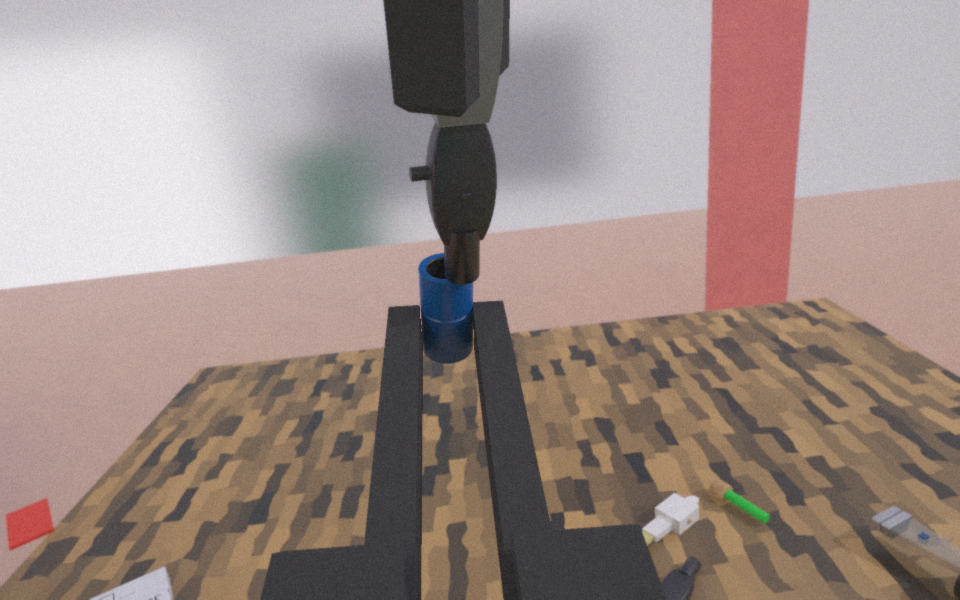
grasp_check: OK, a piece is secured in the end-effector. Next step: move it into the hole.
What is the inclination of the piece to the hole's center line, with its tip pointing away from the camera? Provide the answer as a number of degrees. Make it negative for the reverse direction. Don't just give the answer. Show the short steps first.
If it were straight, the piece would be seen about 56° from end-on
It's seen about 57° from end-on
Its back end leans 57 - 56 = 1° away from the camera, so its tip points towards the camera
Final answer: -1

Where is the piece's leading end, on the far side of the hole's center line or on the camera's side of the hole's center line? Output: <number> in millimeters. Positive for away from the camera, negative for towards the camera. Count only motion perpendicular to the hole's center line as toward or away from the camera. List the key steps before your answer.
Tip at (462, 275), hole at (445, 267)
Gap along the axis ≈ 0.8 mm
Pushed straight in, it lands at (462, 278)
Its miss has a component of 11.1 px towards the camera
Scale that way ≈ 2.57 px/mm
Offset = 11.1 / 2.57 = 4.3 mm
Final answer: -4.3
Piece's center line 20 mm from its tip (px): (461, 189)
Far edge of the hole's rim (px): (445, 257)
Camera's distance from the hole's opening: 13.3 cm
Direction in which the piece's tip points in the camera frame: [-0.01, 0.81, 0.58]
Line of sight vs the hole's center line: 56°
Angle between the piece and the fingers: 2°
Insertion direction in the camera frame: [-0.01, 0.80, 0.60]
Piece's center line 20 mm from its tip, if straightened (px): (461, 190)
